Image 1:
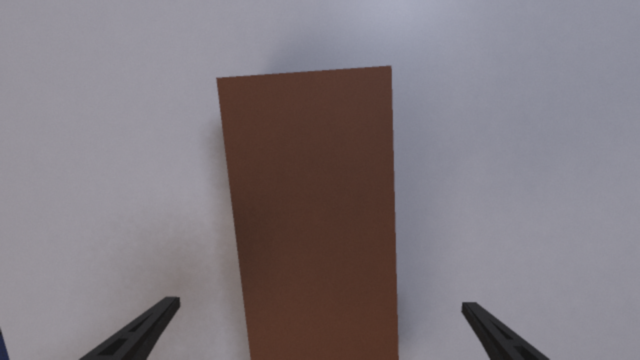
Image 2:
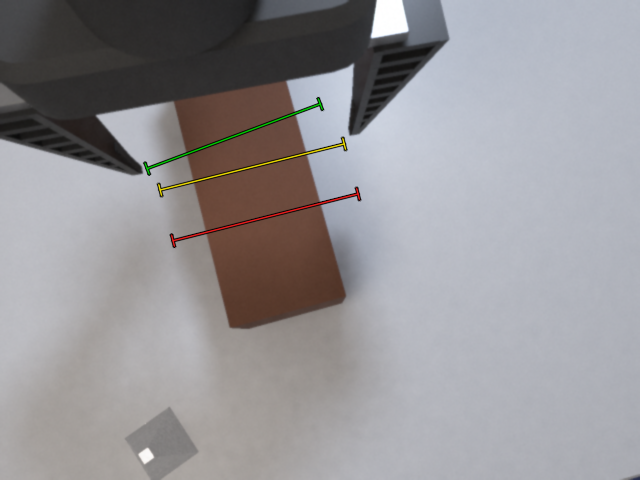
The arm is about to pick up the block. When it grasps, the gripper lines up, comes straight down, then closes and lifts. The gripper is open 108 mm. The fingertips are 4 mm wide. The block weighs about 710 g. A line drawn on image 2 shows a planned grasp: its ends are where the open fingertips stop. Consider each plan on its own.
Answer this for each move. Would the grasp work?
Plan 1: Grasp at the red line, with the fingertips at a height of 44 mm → Yes.
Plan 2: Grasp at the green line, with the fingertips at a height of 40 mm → Yes.
